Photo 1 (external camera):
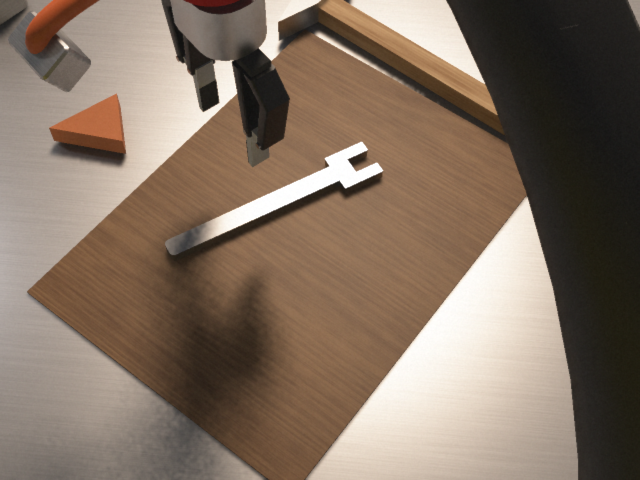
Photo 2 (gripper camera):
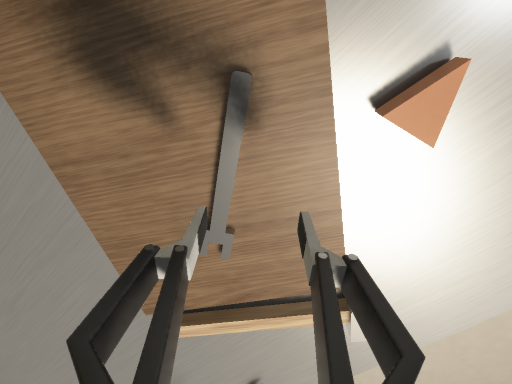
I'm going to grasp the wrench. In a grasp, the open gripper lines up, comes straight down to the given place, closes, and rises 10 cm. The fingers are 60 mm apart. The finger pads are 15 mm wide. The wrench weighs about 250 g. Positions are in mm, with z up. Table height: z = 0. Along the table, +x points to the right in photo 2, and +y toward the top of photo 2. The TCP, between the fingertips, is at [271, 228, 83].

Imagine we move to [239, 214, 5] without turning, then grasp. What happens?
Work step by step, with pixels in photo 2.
Open fingertips: [188, 180] and [252, 183]
Their height above the table: 5 mm
Way in: clear.
The fingers overlap it by 4 mm from their tips.
Width at the pads: 16 mm
Once gripped, the pads press on it head-on.
Weight: about 250 g
Center of mass: [224, 188], 7 mm horizontally from the middle of where it's gripped
The pads can hold that.
Answer: It's held firmly, and lifts cleanly.

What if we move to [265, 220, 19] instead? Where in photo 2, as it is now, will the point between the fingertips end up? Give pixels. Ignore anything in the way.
[247, 183]

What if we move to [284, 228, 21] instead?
[269, 176]

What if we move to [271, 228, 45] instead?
[254, 189]
